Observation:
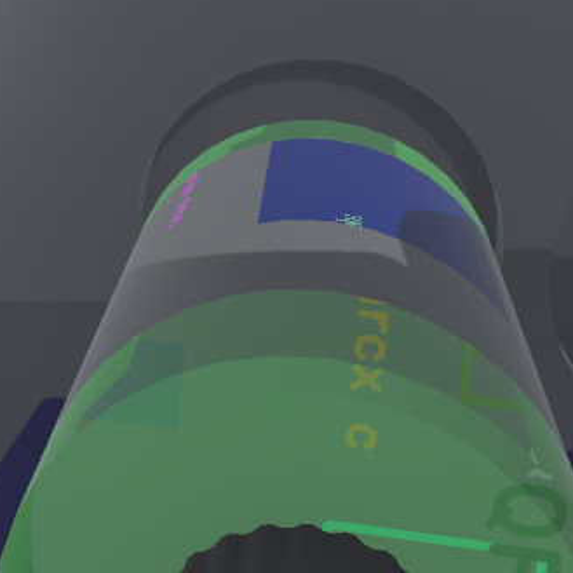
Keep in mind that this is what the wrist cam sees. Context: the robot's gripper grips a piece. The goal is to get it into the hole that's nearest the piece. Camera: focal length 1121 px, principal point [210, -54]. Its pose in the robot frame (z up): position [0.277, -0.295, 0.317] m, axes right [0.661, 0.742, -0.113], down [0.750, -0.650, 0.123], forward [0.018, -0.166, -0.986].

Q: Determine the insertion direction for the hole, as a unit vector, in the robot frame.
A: [0.00, 0.00, -1.00]
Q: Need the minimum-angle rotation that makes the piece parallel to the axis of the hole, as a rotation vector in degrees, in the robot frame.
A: [0, 0, 0]
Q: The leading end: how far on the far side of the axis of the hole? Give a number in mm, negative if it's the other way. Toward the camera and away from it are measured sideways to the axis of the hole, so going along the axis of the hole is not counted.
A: 0.0
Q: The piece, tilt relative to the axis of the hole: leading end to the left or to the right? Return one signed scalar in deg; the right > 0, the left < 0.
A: -0.4
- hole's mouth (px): [316, 238]
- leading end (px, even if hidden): [313, 292]
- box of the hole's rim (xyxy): [136, 59, 503, 411]
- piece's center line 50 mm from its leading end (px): [306, 494]
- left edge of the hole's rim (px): [136, 224]
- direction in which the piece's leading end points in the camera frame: [0.11, -0.13, 0.99]
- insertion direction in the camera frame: [0.11, -0.12, 0.99]
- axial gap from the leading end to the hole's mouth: 21.3 mm
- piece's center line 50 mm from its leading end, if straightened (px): [302, 493]
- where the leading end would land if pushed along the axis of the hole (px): [316, 238]
